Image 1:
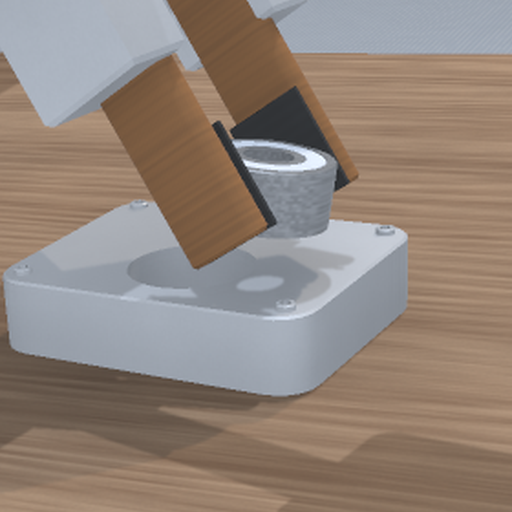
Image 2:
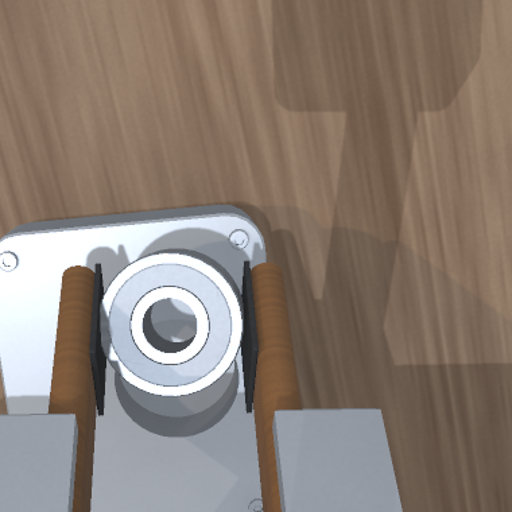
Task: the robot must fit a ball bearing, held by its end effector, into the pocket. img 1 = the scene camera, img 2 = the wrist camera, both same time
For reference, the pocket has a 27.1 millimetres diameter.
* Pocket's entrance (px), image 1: [191, 265]
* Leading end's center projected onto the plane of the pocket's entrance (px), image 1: [262, 277]
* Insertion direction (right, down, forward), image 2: [-0.01, -0.30, 0.95]
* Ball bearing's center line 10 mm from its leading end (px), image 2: [171, 323]
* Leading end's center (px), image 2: [176, 316]
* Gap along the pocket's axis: 12.5 mm
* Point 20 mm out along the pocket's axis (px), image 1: [186, 172]
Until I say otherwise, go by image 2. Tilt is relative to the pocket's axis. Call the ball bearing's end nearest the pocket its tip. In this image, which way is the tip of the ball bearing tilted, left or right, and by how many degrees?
Right, 6 degrees
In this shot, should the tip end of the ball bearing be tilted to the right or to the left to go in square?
It should be tilted to the left.
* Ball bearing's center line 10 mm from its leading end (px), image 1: [267, 168]
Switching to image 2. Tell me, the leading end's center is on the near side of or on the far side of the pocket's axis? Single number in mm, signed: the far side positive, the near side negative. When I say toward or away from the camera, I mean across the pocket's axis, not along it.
-17.3
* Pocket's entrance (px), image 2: [176, 379]
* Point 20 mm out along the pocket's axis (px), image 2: [177, 412]
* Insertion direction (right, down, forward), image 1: [0.09, 0.90, 0.44]
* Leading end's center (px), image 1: [260, 218]
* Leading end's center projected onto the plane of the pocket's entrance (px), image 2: [176, 302]
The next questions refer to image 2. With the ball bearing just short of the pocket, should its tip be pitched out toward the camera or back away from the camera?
Out toward the camera
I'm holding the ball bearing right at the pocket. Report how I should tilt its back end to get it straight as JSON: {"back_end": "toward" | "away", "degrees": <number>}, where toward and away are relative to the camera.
{"back_end": "away", "degrees": 7}
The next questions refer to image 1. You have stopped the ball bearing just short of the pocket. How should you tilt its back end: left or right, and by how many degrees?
Left, 9°
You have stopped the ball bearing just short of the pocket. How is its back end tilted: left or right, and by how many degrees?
Right, 9°
